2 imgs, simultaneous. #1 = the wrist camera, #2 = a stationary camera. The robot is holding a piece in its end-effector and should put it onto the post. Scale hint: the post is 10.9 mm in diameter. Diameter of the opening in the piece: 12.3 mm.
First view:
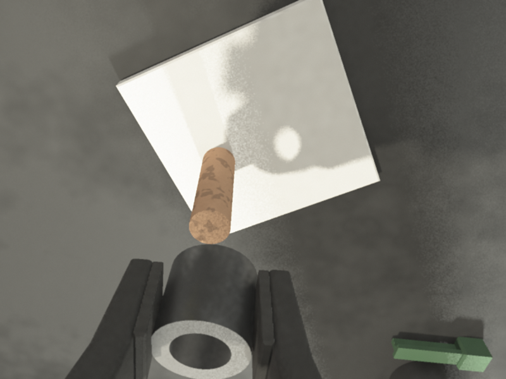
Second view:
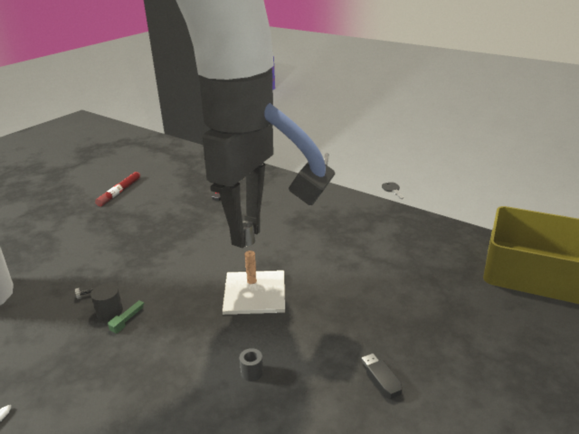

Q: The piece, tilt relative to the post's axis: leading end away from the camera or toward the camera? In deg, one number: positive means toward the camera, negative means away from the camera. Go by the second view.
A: 6
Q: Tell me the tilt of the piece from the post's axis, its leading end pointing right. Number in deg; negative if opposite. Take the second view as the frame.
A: 3
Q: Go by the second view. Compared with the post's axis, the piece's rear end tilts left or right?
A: left
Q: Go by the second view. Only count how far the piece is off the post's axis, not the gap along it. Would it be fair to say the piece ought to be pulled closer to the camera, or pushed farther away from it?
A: pushed
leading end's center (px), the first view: x=214, y=274
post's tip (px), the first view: x=209, y=227
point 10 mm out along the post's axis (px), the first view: x=206, y=251
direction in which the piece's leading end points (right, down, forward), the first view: [0.07, -0.60, 0.80]
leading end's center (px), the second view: x=245, y=242
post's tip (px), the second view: x=249, y=253
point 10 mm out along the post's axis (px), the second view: x=249, y=245
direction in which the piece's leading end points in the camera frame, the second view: [0.09, 0.90, 0.42]
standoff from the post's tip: 15.3 mm
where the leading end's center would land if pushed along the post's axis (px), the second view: x=246, y=254
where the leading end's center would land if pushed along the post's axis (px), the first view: x=218, y=234
